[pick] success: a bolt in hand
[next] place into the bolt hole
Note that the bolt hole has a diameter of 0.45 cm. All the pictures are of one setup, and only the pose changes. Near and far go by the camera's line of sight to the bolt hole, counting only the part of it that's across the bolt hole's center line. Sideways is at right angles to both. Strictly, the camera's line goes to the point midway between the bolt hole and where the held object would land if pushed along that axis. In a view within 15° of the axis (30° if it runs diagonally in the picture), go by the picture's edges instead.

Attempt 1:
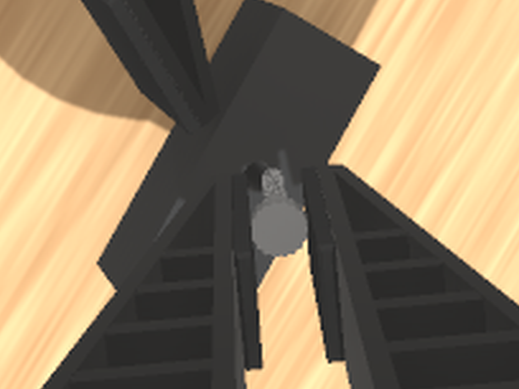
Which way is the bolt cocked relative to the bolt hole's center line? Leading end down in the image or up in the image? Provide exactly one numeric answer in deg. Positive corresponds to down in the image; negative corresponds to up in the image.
-2.3
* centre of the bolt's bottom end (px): (272, 178)

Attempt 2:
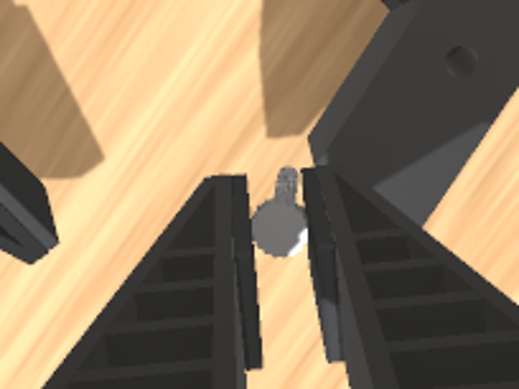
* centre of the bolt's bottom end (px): (288, 175)

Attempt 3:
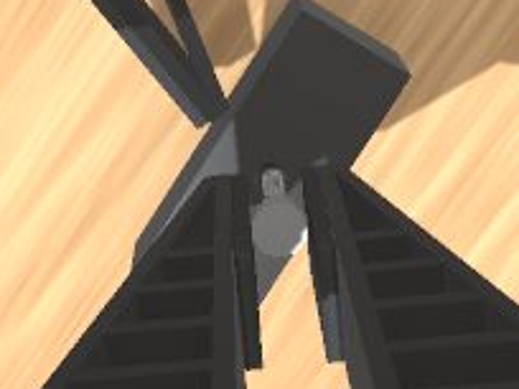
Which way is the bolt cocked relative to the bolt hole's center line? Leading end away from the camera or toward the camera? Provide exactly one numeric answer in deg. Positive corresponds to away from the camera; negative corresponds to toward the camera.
-0.1
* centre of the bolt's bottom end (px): (272, 178)
